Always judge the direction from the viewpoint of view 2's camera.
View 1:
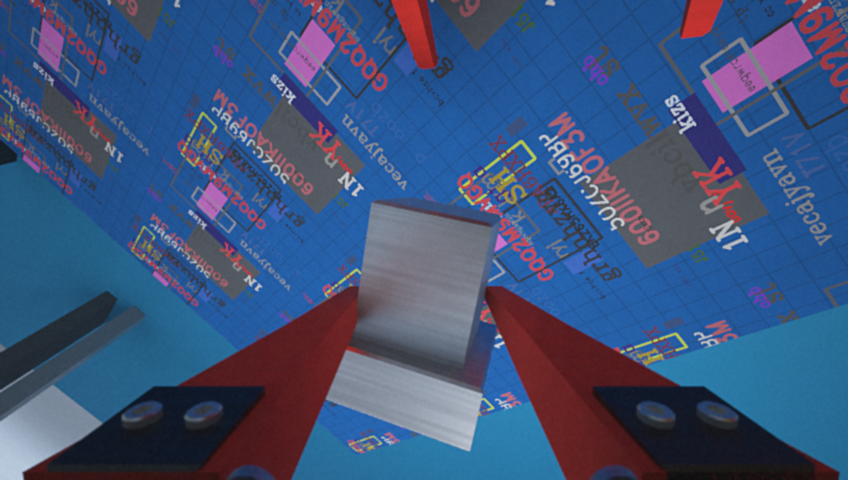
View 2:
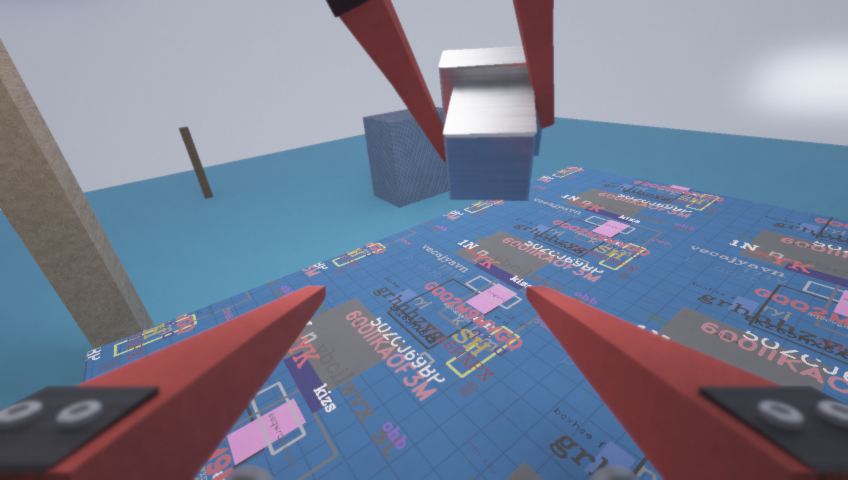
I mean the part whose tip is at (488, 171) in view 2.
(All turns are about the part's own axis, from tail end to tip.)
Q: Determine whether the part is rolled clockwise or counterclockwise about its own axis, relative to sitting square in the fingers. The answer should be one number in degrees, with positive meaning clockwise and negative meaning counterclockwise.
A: 16
